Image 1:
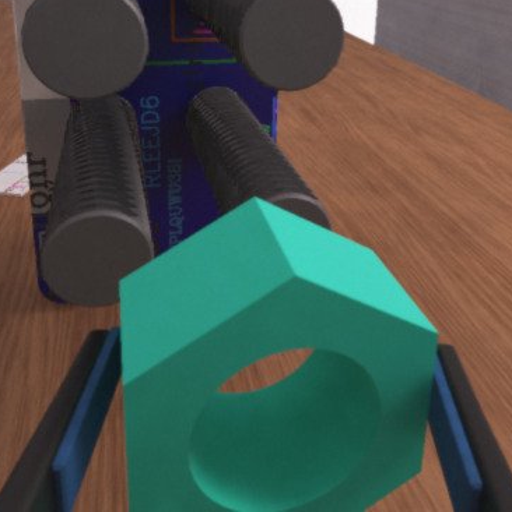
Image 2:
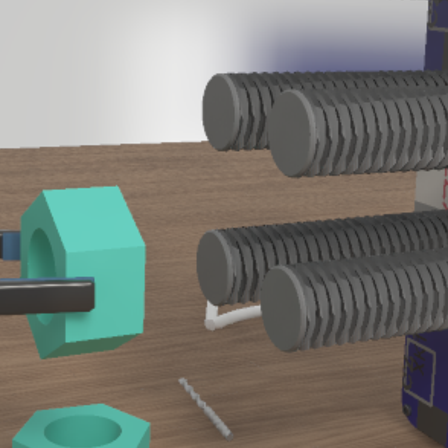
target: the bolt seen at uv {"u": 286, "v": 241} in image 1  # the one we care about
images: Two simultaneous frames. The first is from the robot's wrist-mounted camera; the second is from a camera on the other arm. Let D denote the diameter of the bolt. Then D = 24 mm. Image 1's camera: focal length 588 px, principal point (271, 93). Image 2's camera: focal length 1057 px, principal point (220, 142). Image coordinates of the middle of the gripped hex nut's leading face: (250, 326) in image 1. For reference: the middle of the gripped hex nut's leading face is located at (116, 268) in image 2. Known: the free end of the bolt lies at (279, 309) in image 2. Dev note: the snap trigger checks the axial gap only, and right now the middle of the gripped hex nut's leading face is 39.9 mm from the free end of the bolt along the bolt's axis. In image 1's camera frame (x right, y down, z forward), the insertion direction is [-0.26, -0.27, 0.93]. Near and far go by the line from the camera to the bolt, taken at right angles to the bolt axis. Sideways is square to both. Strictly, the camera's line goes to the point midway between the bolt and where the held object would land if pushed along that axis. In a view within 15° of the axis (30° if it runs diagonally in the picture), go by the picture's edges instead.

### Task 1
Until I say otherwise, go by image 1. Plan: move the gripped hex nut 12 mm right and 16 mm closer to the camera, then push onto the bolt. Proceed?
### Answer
Not yet. That move goes the wrong way. Move the gripped hex nut 12 mm right and 16 mm farther from the camera. Then push it straight on.
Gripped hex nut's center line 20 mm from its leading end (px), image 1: (287, 431)
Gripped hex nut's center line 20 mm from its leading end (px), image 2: (43, 276)
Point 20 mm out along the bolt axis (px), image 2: (212, 317)
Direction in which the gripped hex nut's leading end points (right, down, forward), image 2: [0.89, -0.04, 0.45]
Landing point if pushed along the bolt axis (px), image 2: (250, 255)
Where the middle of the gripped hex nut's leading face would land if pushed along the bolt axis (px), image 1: (209, 209)
